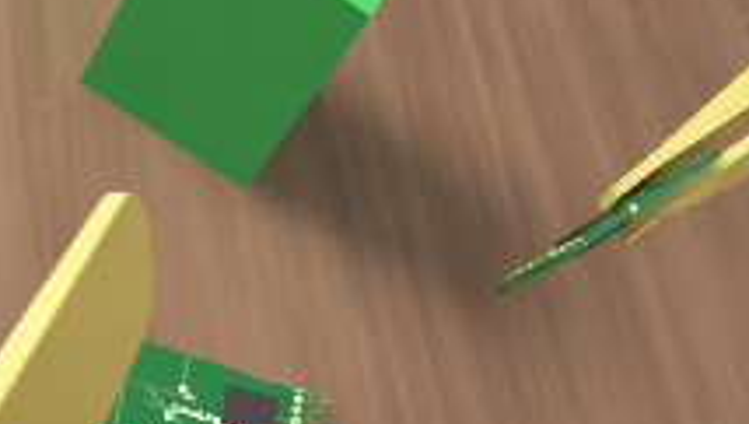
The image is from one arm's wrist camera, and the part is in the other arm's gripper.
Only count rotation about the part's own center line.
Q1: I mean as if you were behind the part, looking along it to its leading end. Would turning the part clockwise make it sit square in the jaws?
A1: Yes

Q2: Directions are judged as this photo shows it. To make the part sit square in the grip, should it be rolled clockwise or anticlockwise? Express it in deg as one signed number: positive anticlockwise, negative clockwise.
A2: 10.5
